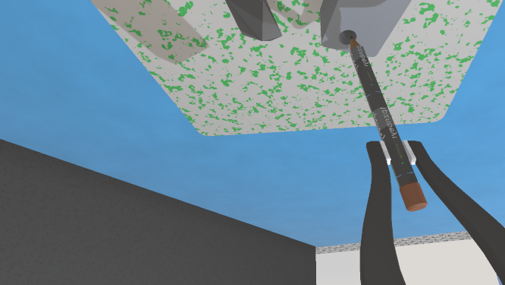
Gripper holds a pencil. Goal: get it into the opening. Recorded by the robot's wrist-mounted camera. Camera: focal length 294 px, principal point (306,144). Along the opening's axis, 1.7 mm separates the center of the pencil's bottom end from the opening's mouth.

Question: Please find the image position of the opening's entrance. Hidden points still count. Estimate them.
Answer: (347,37)
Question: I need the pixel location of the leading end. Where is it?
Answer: (350,36)
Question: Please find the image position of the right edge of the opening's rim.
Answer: (356,36)
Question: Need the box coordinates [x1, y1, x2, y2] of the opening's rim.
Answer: [338, 30, 356, 44]
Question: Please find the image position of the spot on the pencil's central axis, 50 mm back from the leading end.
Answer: (372,91)
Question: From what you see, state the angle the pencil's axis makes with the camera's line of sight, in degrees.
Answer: 45 degrees
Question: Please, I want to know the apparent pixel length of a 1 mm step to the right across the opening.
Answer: 1.4
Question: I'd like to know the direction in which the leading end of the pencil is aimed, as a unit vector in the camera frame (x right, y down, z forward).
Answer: [-0.19, -0.85, 0.48]
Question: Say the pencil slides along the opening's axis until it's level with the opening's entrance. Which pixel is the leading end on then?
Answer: (350,34)
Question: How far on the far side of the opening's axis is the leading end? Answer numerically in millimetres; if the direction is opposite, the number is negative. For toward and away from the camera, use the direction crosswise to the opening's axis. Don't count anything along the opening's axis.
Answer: -1.8
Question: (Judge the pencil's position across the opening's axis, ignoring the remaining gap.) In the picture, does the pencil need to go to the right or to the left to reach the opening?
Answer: It needs to go to the left.
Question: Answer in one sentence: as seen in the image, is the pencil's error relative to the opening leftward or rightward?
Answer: Its error is rightward.
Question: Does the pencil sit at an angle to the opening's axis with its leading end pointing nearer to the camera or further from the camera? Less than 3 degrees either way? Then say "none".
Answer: none
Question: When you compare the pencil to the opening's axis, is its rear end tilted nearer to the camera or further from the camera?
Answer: further
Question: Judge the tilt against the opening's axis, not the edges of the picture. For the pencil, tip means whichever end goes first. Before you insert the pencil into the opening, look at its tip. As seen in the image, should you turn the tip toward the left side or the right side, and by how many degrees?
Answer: The right side, 11 degrees
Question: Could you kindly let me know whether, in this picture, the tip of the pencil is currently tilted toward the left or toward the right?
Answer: The tip is tilted toward the left.
